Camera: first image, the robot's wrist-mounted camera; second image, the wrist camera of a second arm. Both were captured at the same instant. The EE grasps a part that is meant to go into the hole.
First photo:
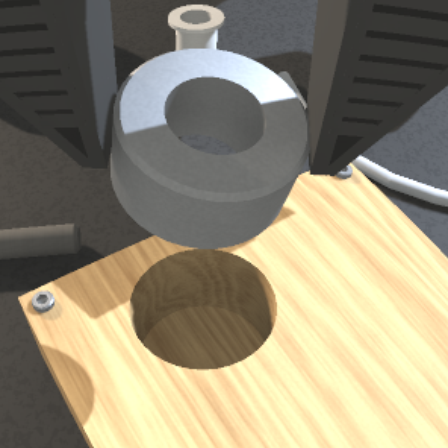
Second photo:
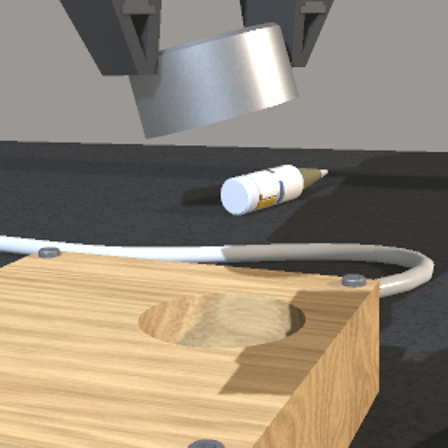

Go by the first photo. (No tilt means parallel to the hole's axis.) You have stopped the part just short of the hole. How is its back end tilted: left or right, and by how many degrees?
Right, 9°
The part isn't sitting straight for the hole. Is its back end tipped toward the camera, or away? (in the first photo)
Toward
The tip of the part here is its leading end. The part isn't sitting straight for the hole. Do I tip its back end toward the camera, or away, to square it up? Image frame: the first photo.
Away
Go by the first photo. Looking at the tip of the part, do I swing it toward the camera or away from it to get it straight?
Toward
